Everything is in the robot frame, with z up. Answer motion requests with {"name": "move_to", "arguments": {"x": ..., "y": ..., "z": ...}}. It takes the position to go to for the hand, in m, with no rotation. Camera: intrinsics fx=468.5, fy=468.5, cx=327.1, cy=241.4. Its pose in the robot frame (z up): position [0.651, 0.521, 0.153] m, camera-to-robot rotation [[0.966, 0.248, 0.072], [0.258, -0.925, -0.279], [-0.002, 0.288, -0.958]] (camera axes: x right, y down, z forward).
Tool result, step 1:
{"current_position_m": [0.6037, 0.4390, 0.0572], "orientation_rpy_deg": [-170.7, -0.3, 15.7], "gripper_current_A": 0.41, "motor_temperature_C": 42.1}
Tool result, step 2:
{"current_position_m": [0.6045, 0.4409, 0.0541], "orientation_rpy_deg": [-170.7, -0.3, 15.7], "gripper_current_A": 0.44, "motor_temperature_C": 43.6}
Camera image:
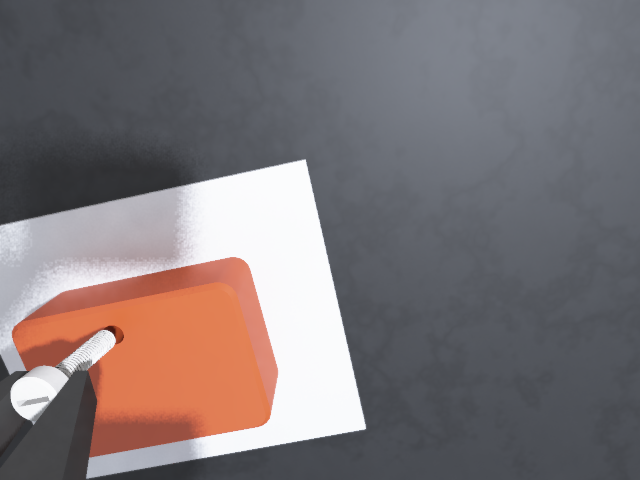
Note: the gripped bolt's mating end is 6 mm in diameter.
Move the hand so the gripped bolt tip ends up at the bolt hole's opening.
{"name": "move_to", "arguments": {"x": 0.6047, "y": 0.4399, "z": 0.0496}}

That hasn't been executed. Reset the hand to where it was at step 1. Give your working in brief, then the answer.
Now at [0.6045, 0.4409, 0.0541]
Move by [-0.0008, -0.0019, 0.0031]
x: 0.6045 - 0.0008 = 0.6037
y: 0.4409 - 0.0019 = 0.4390
z: 0.0541 + 0.0031 = 0.0572
Answer: {"name": "move_to", "arguments": {"x": 0.6037, "y": 0.4390, "z": 0.0572}}
